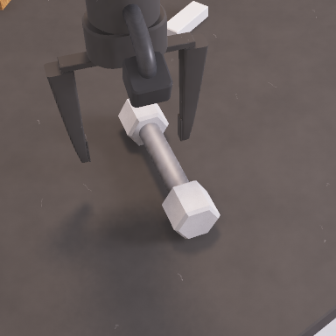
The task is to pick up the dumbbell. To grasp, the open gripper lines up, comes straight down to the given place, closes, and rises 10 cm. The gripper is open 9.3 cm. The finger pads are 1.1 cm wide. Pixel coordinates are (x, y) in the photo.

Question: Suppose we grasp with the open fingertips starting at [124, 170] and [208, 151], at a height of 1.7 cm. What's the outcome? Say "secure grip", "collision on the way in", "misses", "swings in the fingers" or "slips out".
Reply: secure grip
